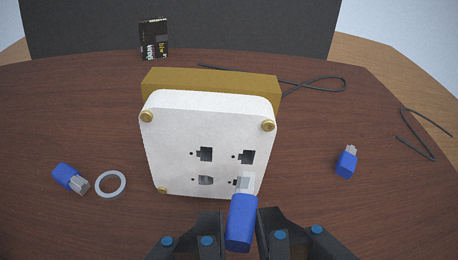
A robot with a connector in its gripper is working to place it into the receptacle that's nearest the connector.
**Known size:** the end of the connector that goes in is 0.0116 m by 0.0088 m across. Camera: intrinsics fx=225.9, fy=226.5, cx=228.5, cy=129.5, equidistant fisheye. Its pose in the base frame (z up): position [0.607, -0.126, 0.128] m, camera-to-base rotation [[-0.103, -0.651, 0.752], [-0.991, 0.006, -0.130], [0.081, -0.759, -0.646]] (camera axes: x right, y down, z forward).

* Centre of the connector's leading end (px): (248, 177)
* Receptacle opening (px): (248, 157)
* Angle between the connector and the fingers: 22 degrees
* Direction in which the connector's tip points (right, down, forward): [0.18, -0.66, 0.73]
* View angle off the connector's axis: 54 degrees
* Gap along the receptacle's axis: 13.8 mm
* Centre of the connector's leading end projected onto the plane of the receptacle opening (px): (247, 158)
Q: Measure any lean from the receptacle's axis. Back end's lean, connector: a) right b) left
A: b
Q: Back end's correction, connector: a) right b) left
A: a
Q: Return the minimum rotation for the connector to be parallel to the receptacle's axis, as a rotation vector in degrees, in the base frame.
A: [0, 3, 9]
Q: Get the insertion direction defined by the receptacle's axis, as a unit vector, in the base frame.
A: [0.99, -0.13, 0.00]
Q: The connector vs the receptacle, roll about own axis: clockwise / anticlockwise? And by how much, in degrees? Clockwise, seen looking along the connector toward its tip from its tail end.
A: 6 degrees anticlockwise
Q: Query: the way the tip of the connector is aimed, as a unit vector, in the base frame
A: [0.96, -0.28, 0.05]
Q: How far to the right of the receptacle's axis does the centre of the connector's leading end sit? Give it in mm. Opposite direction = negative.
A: -0.1
